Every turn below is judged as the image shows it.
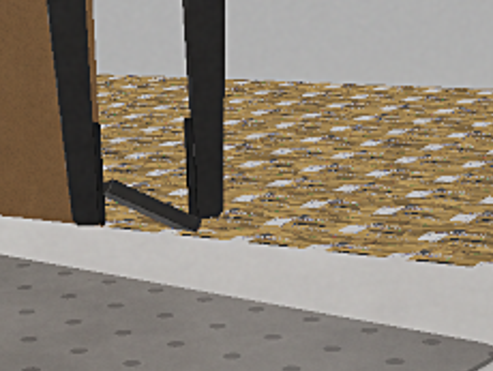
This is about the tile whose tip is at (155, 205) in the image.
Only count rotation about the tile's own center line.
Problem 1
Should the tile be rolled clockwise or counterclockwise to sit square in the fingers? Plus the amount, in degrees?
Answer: 28 degrees counterclockwise
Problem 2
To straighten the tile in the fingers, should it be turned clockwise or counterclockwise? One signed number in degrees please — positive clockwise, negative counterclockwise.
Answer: -28
